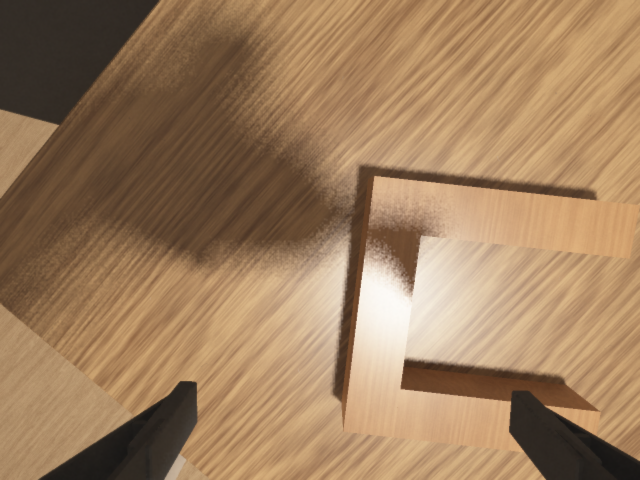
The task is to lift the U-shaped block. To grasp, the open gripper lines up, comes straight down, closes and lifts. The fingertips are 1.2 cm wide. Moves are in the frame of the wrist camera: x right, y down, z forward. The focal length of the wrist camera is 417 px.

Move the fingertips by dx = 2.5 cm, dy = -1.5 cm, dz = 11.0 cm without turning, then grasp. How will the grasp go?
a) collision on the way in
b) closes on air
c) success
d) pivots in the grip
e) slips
c

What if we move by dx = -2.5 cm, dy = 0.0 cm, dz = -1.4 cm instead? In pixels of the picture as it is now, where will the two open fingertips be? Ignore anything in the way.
(102, 420) and (448, 430)

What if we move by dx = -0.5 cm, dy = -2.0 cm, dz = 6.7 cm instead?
(227, 310) and (438, 315)

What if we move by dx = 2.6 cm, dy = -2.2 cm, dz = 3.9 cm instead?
(284, 316) and (529, 322)

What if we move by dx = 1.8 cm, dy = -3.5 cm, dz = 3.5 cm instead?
(264, 286) and (514, 292)
